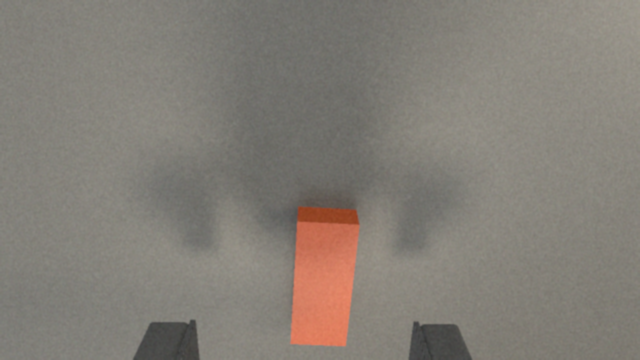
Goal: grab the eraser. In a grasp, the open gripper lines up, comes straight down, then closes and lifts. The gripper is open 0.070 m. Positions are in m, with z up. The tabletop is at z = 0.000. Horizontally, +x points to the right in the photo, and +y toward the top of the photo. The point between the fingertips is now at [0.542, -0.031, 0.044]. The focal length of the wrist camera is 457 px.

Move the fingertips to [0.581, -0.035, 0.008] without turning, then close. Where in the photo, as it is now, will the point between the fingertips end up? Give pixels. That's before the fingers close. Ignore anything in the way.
[401, 283]

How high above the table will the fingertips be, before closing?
0.008 m

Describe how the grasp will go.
A finger hits the eraser on the way in.

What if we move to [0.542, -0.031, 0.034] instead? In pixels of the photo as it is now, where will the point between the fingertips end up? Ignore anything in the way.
[305, 319]

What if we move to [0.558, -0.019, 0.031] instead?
[351, 286]

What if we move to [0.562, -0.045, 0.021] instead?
[356, 324]
